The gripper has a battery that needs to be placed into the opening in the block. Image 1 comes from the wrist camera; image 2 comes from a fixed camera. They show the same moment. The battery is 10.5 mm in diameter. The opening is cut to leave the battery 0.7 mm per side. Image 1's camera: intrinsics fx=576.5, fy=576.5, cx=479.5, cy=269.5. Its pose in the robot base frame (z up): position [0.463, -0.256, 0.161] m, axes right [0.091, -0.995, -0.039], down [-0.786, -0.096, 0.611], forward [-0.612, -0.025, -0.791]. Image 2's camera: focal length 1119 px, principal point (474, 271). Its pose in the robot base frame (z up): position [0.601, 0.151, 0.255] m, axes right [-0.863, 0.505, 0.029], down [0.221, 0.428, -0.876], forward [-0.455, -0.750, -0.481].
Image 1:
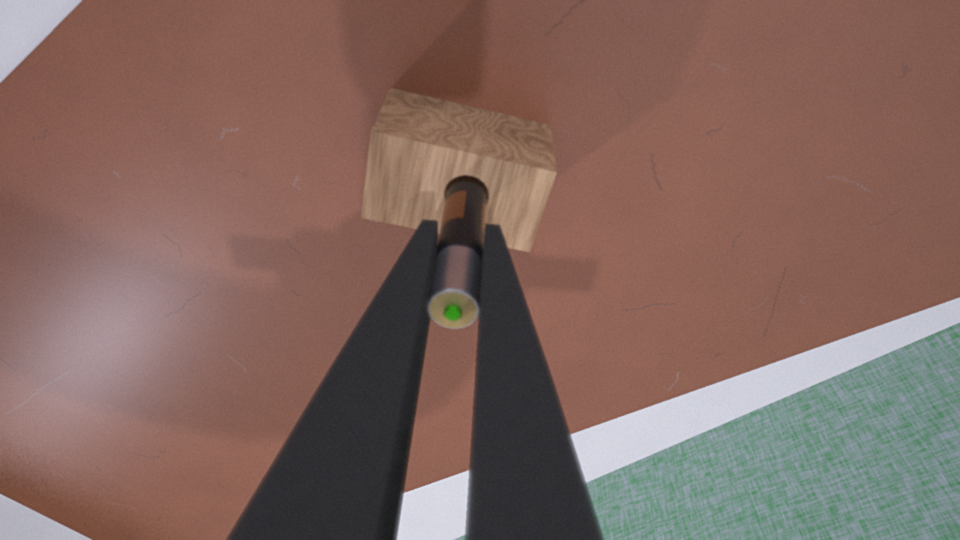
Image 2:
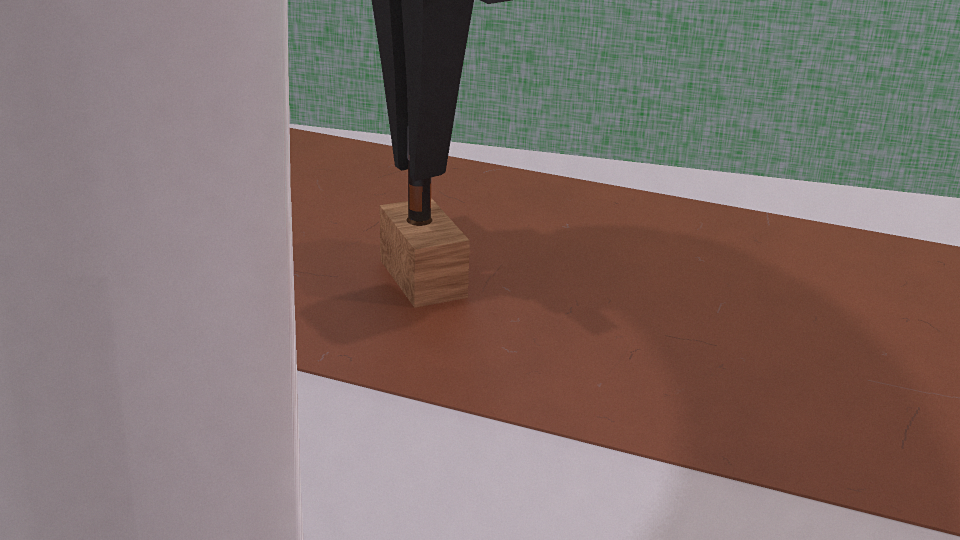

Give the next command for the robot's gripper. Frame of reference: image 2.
It's lined up and straight, so slide it straight in.
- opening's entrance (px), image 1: (466, 195)
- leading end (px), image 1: (466, 198)
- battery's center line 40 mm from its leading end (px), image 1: (454, 297)
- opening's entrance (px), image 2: (419, 220)
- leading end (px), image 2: (419, 216)
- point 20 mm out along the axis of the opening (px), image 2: (419, 179)
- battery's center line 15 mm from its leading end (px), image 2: (419, 186)
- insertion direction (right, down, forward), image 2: [-0.03, 0.88, 0.48]
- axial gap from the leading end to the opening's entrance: 2 mm
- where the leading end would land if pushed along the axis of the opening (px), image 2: (419, 220)
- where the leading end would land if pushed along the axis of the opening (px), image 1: (466, 195)
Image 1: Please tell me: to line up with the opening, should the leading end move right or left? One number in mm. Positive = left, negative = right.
0
